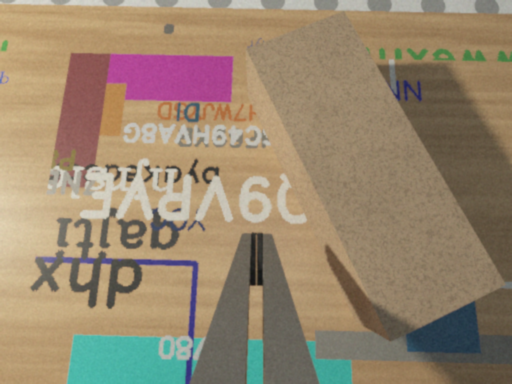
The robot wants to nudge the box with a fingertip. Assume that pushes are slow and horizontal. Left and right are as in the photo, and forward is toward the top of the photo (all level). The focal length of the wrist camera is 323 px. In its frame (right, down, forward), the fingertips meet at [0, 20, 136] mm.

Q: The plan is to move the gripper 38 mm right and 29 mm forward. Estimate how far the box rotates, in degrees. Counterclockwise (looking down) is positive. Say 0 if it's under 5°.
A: 0

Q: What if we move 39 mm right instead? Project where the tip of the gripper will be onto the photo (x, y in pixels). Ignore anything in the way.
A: [348, 240]

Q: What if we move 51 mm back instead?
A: [256, 375]
